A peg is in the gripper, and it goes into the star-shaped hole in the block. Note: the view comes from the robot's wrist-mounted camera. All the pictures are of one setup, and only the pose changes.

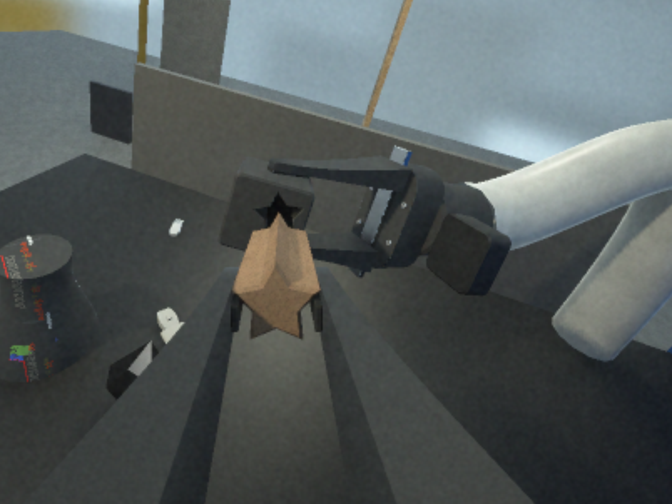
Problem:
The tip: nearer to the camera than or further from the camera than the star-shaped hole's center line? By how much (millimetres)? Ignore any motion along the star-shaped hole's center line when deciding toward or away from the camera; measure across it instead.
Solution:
3.2 mm further
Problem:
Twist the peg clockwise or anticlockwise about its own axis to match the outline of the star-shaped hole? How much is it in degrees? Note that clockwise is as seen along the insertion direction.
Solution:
1 degree anticlockwise
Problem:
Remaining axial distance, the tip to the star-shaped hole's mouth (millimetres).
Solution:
Can't tell exactly from this far: probably 17 to 40 mm. A closer look would help.

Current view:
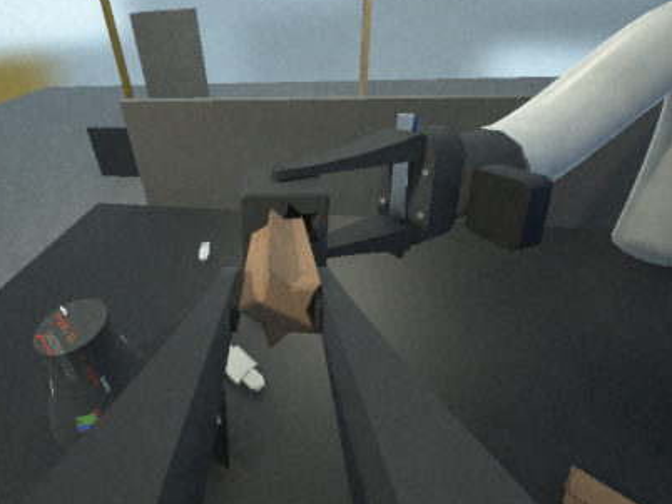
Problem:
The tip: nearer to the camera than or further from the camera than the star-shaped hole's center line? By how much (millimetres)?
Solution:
1.6 mm nearer
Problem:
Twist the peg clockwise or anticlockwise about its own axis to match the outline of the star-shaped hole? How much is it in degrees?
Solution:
0 degrees
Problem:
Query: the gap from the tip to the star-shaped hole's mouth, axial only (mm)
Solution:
8.1

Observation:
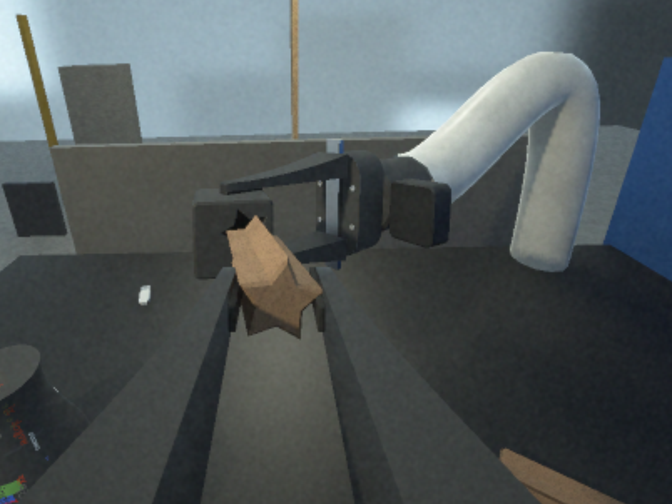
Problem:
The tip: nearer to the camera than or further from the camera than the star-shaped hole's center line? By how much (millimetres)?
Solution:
3.1 mm nearer
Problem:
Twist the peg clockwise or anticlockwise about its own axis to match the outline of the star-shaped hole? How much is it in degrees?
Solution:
28 degrees anticlockwise
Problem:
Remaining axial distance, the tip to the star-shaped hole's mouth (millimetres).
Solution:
Can't tell exactly from this far: probably 21 to 44 mm. A closer look would help.

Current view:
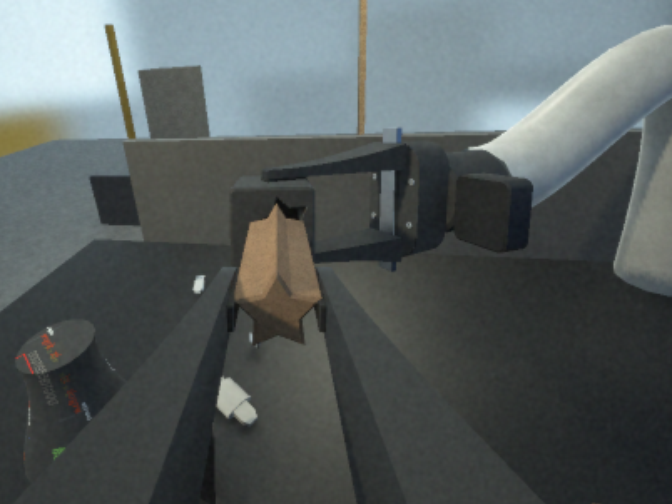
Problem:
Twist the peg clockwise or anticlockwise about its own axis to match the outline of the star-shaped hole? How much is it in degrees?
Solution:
17 degrees anticlockwise
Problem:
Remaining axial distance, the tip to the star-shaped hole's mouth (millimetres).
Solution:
Can't tell exactly from this far: probably 7 to 29 mm. A closer look would help.

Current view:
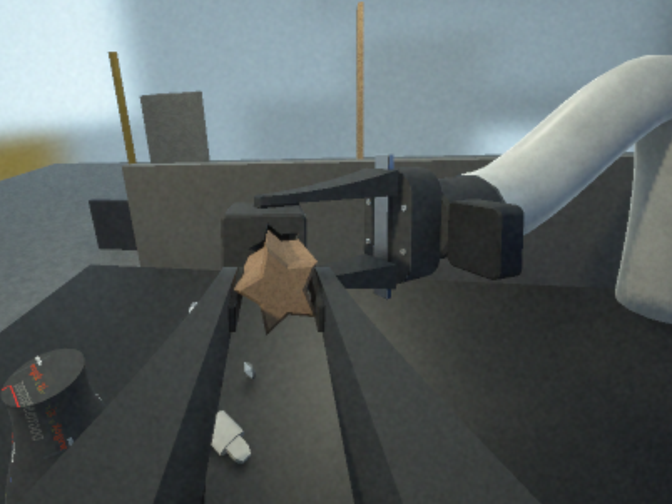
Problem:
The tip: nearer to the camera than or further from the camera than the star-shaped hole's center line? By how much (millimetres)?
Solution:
0.2 mm further
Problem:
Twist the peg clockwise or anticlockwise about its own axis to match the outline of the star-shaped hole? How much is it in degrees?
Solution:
0 degrees
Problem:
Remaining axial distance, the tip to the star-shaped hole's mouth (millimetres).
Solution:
Can't tell exactly from this far: probably 6 to 28 mm. A closer look would help.

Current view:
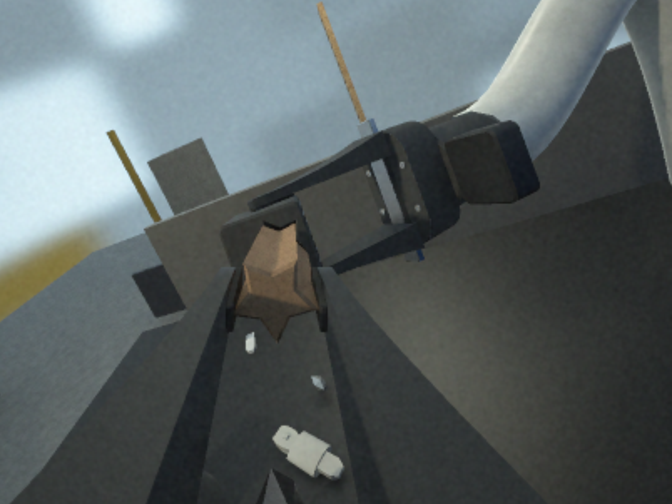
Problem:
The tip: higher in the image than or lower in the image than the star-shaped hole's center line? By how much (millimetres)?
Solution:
0.1 mm higher
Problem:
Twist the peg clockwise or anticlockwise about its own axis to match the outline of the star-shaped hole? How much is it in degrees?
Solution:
3 degrees clockwise
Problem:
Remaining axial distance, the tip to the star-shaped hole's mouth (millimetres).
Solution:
Can't tell exactly when looking along the axis: probably 2 to 23 mm. A side view would help.

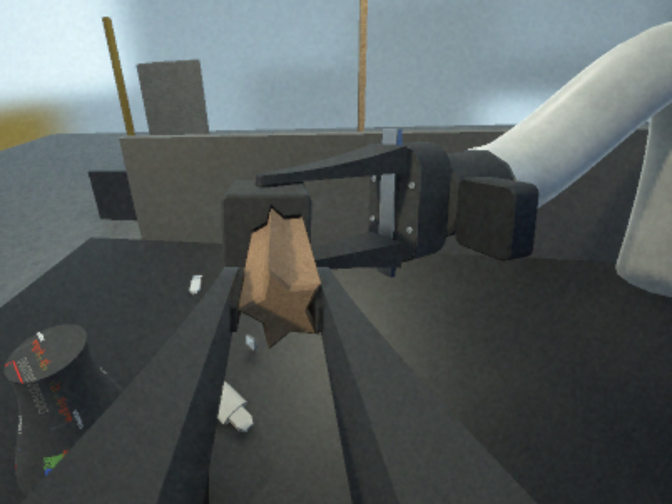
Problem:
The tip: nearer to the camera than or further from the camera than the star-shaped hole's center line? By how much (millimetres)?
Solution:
0.0 mm
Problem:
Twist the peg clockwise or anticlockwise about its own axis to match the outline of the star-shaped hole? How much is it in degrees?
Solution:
0 degrees
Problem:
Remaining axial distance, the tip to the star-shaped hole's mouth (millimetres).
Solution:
Can't tell exactly from this far: probably 0 to 18 mm. A closer look would help.

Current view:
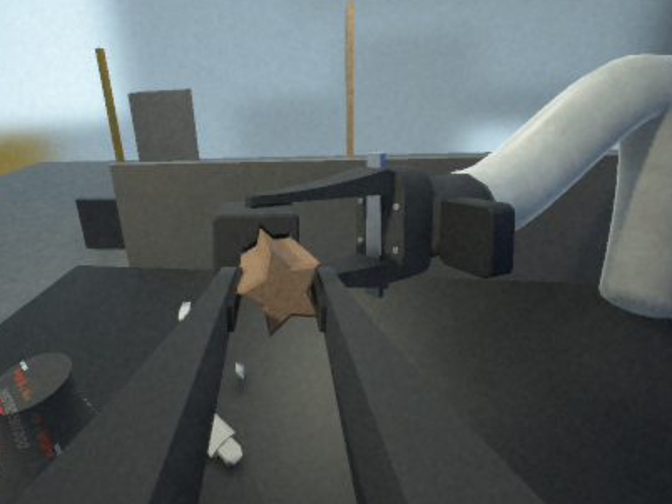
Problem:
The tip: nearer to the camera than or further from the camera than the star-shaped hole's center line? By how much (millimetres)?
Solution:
0.2 mm nearer
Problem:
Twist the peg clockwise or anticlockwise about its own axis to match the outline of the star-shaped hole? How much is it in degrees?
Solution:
0 degrees
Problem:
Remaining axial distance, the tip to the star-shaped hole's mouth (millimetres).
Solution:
Can't tell exactly from this far: probably 2 to 24 mm. A closer look would help.
